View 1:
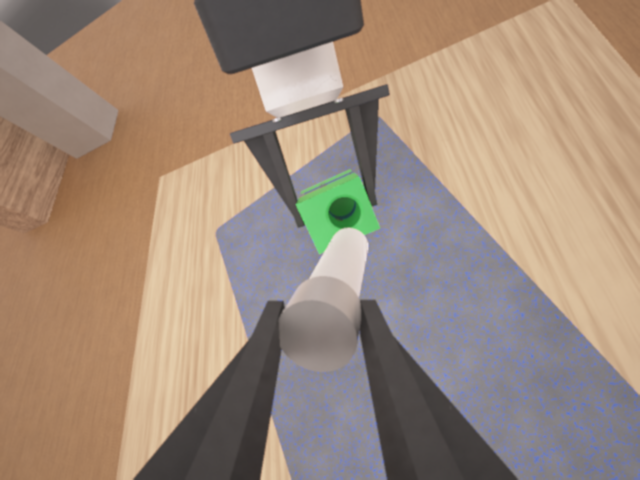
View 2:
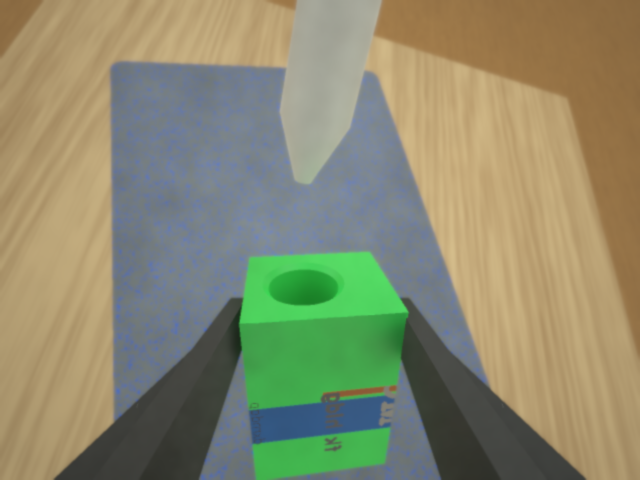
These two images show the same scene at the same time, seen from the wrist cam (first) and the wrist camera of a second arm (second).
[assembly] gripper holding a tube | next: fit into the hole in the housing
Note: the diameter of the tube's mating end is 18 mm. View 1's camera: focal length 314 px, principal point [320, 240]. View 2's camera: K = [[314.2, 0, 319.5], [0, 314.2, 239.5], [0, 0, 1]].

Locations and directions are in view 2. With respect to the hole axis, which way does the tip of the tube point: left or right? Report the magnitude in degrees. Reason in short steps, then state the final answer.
Tip at [302, 181]
30 mm back along its center line: [327, 57]
If it were straight, that would be at [301, 54]
The difference has a component of 25.7 px right
At about 4.27 px/mm, that's 25.7 / 4.27 = 6.0 mm
Its rear end leans asin(6.0 / 30) = 12° that way, so its tip points left
Answer: 12° left

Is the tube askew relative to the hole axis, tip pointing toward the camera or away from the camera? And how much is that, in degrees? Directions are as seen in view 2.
3° away

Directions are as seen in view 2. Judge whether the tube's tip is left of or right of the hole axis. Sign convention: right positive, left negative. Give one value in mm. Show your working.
Tip at [302, 181], hole at [303, 281]
Gap along the axis ≈ 27.6 mm
Pushed straight in, it lands at [303, 269]
Its miss has a component of 0.4 px left
Scale that way ≈ 3.35 px/mm
Offset = 0.4 / 3.35 = 0.1 mm
Answer: -0.1

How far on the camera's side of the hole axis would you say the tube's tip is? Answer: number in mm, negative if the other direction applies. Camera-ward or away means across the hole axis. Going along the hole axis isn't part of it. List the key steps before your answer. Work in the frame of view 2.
View 2: tip at [302, 181], hole at [303, 281]
View 1: tip at [352, 236], hole at [344, 213]
Let g be the gap along the axis, d the offset away from view 2's camera, and s the offset to the right in view 2
s ≈ -0.1 mm
In view 2 it looks 27.2 mm out along the axis: 0.86 g + 0.52 d = 27.2
In view 1 it looks 12.7 mm out along the axis: 0.22 g + 0.98 d - 0.04 s = 12.7
Solving: g = 27.5 mm, d = 6.8 mm
Answer: -6.8
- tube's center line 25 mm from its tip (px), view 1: [347, 252]
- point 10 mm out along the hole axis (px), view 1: [346, 217]
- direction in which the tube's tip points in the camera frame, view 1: [0.20, -0.30, 0.93]
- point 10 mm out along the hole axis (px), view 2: [303, 250]
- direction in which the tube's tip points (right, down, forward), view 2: [-0.22, 0.88, 0.42]
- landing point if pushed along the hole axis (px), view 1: [348, 224]

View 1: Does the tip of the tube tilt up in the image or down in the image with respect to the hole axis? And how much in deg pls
1° up

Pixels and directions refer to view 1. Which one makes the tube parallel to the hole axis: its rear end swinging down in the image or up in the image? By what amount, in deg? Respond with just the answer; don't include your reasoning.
1° up
